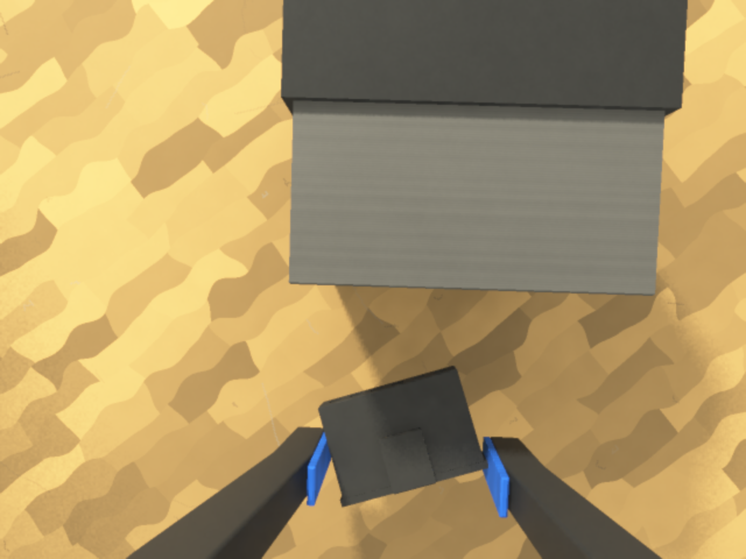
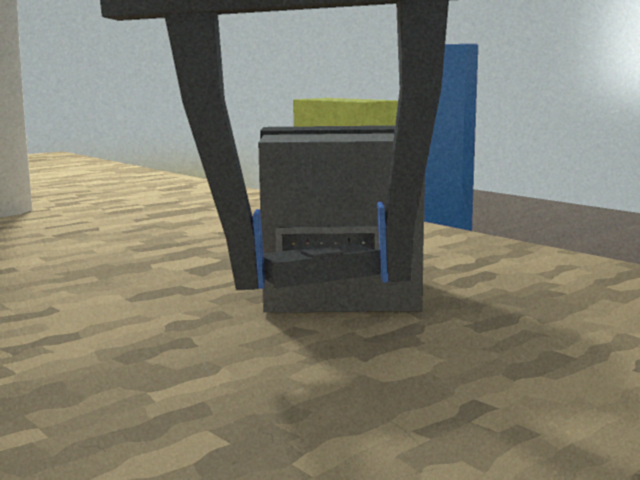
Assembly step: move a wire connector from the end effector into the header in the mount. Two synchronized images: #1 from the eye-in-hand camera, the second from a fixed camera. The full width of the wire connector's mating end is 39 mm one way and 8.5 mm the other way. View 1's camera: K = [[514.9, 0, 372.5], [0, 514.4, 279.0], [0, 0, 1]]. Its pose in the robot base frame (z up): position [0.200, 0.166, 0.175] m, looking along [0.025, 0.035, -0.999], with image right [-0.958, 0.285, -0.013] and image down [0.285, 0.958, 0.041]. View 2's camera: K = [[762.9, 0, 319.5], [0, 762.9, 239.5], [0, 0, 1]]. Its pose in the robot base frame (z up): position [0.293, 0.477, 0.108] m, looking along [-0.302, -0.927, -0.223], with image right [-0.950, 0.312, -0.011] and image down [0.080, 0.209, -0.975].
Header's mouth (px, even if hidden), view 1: (421, 284)
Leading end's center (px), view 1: (387, 385)
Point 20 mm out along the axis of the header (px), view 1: (418, 356)
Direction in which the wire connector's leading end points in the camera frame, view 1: [-0.28, -0.96, 0.07]
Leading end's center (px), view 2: (307, 258)
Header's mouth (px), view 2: (328, 244)
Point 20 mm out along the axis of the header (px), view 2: (328, 255)
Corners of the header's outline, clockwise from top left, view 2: (281, 233), (375, 232), (375, 254), (282, 255)
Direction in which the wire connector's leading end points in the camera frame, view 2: [-0.30, -0.11, 0.95]
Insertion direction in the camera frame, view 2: [0.00, -0.22, 0.97]
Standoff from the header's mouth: 28 mm
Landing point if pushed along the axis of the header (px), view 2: (308, 242)
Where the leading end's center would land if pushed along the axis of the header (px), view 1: (390, 283)
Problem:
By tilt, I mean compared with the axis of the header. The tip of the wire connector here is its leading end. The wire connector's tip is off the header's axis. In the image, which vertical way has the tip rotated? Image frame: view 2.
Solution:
Down
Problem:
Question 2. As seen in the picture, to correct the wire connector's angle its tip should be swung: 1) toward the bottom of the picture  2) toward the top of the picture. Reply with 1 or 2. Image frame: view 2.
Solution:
2
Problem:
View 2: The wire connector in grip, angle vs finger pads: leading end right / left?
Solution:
Left
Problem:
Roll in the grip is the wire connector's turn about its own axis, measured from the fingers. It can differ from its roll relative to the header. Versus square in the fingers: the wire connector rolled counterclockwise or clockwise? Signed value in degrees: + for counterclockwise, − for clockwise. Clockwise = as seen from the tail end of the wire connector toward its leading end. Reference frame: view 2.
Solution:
0.9
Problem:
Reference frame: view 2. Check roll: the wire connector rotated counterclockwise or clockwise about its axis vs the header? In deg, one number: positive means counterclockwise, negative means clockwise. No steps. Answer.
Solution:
2.7
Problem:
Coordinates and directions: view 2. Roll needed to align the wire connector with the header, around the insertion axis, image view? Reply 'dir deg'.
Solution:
cw 2.7
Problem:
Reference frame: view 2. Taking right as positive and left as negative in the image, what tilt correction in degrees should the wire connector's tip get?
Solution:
17.9°
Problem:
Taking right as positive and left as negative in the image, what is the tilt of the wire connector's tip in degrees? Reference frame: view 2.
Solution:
-17.9°
